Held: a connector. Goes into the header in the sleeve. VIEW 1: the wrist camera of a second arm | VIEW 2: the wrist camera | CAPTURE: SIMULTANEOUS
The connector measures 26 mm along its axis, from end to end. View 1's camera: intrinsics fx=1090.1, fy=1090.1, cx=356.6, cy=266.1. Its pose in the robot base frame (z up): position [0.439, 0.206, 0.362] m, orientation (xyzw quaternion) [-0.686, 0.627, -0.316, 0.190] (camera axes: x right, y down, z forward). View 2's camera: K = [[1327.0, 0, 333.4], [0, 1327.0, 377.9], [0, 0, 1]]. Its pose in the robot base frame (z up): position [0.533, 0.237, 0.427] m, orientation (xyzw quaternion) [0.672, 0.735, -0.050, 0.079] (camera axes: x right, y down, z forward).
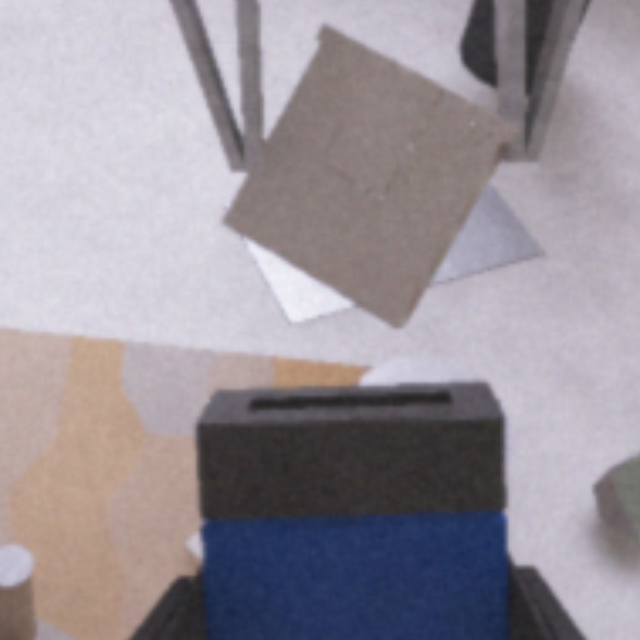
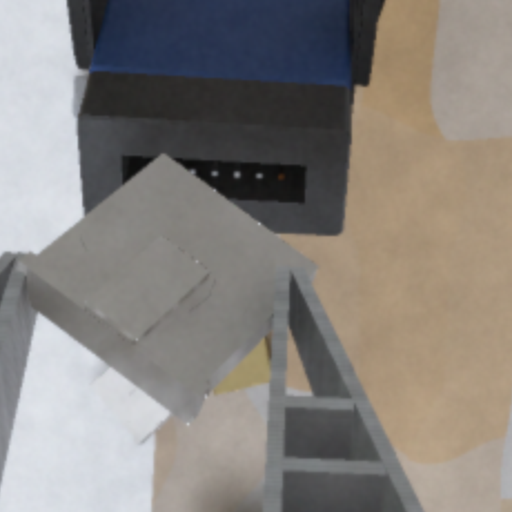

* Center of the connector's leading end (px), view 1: [311, 276]
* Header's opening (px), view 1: [350, 401]
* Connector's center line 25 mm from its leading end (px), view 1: [419, 86]
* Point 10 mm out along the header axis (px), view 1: [347, 320]
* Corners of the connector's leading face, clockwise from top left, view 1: [219, 223], [235, 227], [404, 329], [394, 328]
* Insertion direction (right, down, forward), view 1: [0.04, 0.99, 0.12]
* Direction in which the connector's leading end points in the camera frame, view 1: [-0.49, 0.87, 0.07]
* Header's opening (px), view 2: [214, 179]
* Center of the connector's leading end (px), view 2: [236, 222]
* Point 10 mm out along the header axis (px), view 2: [209, 224]
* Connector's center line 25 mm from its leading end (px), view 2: [108, 338]
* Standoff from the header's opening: 16.2 mm
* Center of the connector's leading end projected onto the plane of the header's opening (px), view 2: [243, 148]
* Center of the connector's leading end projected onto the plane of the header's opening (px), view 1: [317, 413]
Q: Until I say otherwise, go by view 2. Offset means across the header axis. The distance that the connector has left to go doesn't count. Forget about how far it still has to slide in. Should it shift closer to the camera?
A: No
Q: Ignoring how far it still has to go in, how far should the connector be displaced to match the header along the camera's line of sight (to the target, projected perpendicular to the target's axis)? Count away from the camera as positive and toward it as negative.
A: +5.5 mm
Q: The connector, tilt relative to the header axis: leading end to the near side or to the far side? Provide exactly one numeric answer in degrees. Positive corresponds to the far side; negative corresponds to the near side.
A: -5
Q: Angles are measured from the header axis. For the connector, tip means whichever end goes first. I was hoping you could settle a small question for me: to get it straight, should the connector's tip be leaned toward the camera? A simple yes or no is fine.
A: No
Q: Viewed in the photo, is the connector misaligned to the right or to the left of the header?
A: Right
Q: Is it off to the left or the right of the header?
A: right
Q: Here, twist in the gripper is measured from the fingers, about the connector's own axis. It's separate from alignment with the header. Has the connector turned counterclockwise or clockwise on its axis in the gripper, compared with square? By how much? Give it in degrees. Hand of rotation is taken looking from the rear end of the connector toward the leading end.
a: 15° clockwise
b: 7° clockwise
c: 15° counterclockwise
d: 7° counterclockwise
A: a
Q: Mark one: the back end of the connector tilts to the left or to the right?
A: left
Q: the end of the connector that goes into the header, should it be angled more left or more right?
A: left
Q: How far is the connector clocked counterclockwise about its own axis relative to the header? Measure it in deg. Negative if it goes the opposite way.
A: -16
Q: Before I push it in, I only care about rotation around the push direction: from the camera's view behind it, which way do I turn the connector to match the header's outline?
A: Counterclockwise
